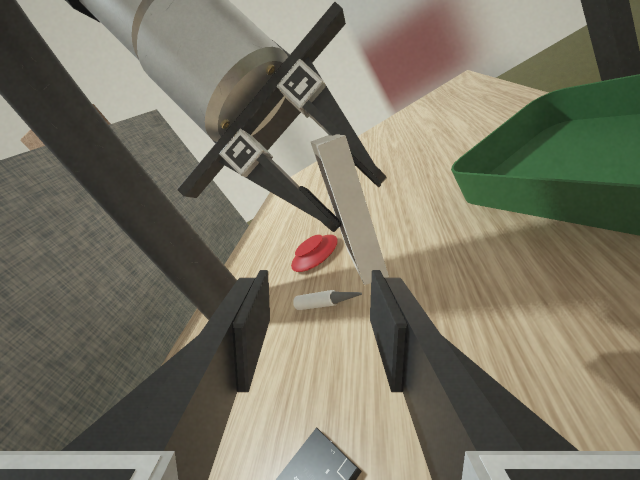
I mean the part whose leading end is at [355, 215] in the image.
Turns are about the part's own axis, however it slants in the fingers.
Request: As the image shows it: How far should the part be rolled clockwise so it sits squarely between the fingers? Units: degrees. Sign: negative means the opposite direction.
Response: -27.5
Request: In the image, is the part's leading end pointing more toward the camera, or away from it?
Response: toward
